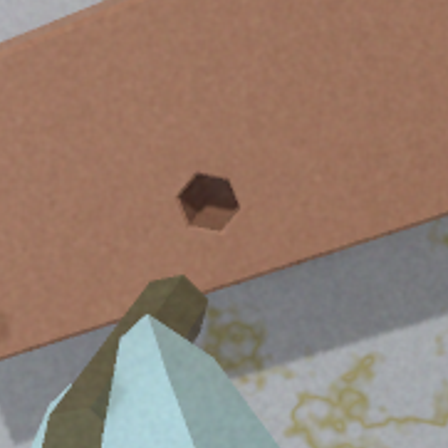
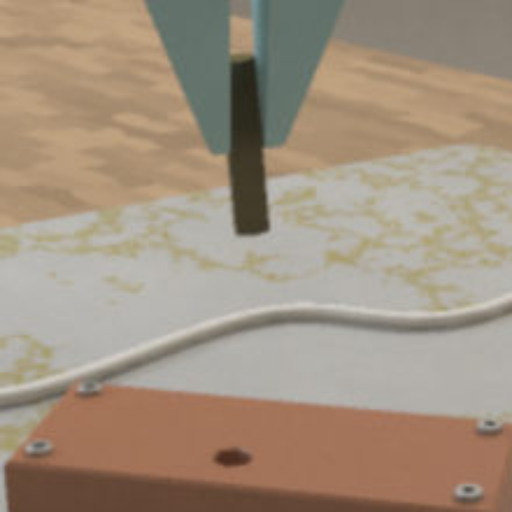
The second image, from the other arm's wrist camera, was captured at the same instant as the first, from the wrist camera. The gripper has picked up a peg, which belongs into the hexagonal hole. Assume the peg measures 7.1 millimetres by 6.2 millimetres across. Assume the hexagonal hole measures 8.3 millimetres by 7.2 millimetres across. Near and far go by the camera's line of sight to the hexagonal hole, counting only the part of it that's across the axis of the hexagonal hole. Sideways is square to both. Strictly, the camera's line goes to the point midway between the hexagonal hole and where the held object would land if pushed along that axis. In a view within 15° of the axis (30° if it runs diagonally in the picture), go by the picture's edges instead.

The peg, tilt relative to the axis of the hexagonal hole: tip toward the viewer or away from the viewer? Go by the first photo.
Toward

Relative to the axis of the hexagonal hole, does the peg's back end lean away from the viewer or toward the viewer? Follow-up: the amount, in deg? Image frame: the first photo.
3 deg away

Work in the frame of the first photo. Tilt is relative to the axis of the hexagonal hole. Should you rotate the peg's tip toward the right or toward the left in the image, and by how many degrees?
Toward the left, 3°

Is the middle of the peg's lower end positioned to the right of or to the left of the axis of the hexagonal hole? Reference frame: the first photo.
Right

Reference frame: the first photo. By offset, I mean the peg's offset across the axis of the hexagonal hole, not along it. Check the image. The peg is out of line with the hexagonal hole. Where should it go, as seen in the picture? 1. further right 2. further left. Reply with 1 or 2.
2

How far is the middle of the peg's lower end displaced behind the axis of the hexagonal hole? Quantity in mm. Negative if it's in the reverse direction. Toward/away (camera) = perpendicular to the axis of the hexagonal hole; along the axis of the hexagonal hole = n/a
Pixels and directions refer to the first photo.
-4

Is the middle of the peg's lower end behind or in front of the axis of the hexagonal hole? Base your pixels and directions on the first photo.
In front
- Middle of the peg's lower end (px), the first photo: (175, 306)
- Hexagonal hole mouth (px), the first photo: (208, 203)
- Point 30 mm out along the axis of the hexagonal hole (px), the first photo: (167, 277)
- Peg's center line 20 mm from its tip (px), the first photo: (119, 389)
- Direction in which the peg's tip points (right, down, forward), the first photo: [0.29, -0.30, 0.91]
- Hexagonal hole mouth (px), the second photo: (232, 457)
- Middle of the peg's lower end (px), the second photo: (251, 230)
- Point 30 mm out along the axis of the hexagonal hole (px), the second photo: (229, 312)
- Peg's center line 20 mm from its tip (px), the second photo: (242, 121)
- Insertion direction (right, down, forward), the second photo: [0.01, 0.89, 0.46]
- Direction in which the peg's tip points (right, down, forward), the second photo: [0.08, 0.89, 0.44]
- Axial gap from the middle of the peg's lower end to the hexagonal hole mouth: 46 mm
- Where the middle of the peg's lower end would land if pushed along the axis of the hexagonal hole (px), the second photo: (255, 457)
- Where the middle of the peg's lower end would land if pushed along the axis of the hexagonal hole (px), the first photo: (236, 186)

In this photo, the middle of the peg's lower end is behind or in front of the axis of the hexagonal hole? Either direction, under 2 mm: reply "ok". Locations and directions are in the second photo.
ok

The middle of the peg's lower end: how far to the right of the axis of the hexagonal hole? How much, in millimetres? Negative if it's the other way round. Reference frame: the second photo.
+4
